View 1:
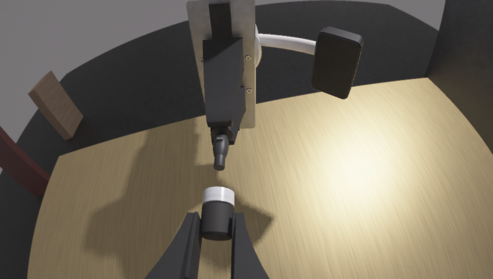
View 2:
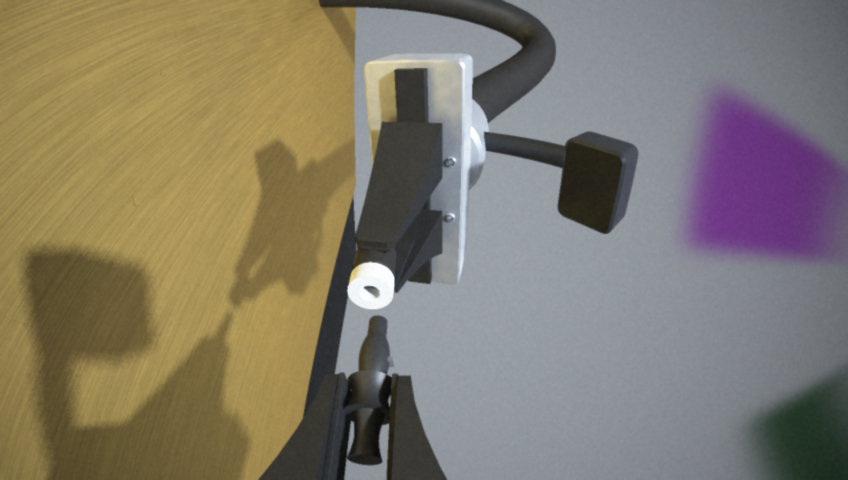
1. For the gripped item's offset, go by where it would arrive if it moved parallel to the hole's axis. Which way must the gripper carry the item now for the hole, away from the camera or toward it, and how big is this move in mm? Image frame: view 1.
Away from the camera, 4.2 mm.
